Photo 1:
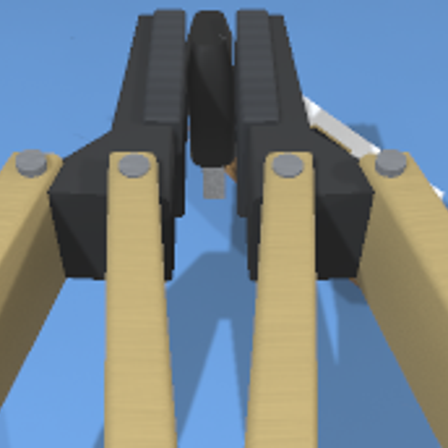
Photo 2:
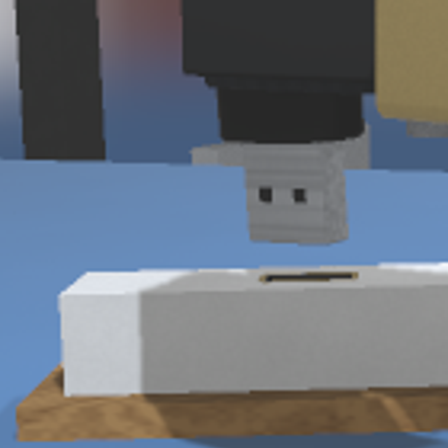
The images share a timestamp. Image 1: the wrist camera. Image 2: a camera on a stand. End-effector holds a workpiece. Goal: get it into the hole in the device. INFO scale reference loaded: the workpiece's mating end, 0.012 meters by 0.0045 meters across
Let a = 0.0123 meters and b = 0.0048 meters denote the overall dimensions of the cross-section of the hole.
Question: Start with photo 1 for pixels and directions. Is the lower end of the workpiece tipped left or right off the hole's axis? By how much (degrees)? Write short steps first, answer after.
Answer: Lower end at [214, 180]
30 mm back along its center line: [210, 70]
If it were straight, that would be at [213, 73]
The difference has a component of 3.1 px left
At about 5.15 px/mm, that's 3.1 / 5.15 = 0.6 mm
Its top leans asin(0.6 / 30) = 1° that way, so its lower end points right
=> Right, 1°
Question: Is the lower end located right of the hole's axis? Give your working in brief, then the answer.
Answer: Lower end at [214, 180], hole at [324, 143]
Gap along the axis ≈ 10.8 mm
Pushed straight in, it lands at [214, 212]
Its miss has a component of 105.6 px left
Scale that way ≈ 4.26 px/mm
Offset = 105.6 / 4.26 = 24.8 mm
=> No
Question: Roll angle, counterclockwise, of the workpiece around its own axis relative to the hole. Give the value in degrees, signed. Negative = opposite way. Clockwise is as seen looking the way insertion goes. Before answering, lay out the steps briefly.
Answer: Across its lower end, its midline runs from [204, 180] to [224, 180]
Matched to the hole, that would run from [206, 184] to [222, 175]
So it's rolled about 37° clockwise
=> -37
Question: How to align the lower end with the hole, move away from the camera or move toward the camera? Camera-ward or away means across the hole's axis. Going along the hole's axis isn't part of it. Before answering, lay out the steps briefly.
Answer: Photo 1: lower end at [214, 180], hole at [324, 143]
Photo 2: lower end at [298, 240], hole at [308, 277]
Let g be the gap along the axis, d the offset away from photo 1's camera, and s the offset to the right in photo 1
s ≈ -24.8 mm
In photo 1 it looks -10.5 mm out along the axis: 0.73 g + 0.68 d + 0.06 s = -10.5
In photo 2 it looks 4.3 mm out along the axis: 0.98 g + 0.13 d + 0.12 s = 4.3
Solving: g = 10.7 mm, d = -24.7 mm
=> Away
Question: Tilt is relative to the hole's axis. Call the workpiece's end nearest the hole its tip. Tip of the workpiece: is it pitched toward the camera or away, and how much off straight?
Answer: Toward, 2°
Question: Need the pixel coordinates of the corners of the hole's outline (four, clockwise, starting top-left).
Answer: [300, 134], [314, 126], [348, 151], [334, 160]
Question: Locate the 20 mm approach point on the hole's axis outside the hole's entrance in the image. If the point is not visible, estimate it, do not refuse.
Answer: [330, 81]
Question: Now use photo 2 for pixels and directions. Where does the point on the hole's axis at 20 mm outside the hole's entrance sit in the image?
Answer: [303, 137]
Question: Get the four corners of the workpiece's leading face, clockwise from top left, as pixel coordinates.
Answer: [248, 241], [273, 235], [350, 239], [325, 246]
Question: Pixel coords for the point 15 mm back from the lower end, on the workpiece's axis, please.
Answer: [289, 113]
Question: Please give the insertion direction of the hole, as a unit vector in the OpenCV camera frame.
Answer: [0.03, 0.99, 0.12]
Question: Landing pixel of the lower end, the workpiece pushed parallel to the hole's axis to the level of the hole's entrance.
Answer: [301, 330]
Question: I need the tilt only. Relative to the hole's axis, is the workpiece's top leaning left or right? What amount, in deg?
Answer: Left, 2°
